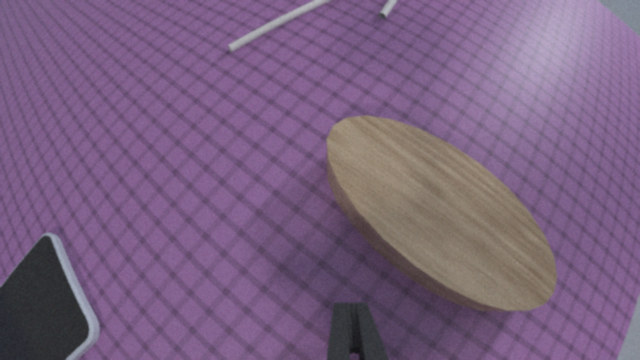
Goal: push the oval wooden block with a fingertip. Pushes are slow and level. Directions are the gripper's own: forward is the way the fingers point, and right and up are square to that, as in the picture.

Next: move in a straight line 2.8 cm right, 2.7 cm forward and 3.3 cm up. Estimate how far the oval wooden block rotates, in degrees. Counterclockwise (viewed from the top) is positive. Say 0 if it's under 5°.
-20

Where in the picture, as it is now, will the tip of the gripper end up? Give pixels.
[411, 205]

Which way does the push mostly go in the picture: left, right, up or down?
up

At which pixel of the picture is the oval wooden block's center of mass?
[442, 219]
